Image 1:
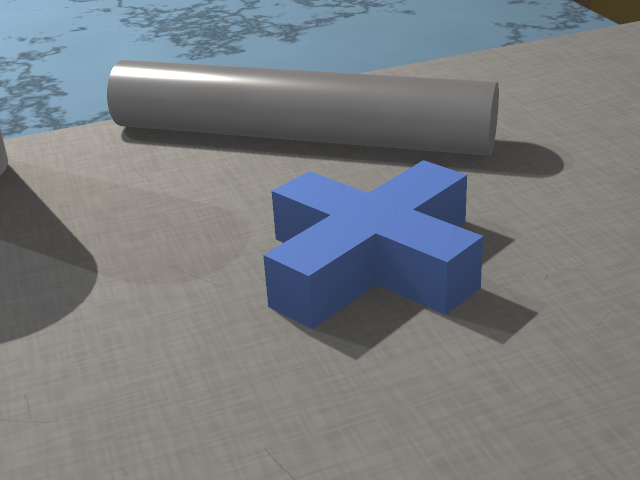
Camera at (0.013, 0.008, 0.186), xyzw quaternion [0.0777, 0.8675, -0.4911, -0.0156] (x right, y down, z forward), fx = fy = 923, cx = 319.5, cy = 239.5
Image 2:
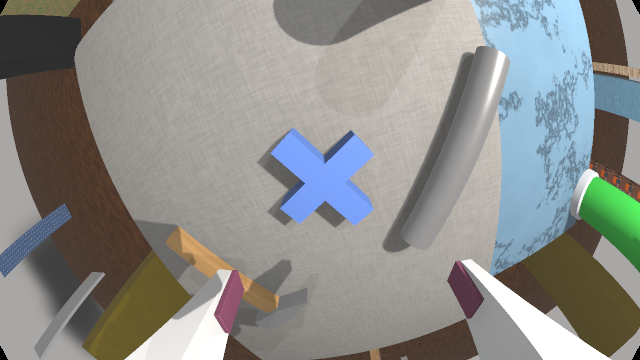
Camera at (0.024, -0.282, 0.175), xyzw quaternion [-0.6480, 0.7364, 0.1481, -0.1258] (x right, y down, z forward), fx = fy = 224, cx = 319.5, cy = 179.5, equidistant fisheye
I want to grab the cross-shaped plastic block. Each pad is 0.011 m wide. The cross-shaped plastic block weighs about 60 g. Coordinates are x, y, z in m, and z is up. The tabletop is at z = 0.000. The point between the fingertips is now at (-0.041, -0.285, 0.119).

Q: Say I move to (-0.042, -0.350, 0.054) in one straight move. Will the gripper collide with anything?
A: No.

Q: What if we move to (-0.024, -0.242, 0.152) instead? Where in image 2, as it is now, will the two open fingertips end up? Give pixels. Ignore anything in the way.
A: (101, 298) and (357, 349)

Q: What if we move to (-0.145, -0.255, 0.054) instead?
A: (269, 305) and (362, 305)
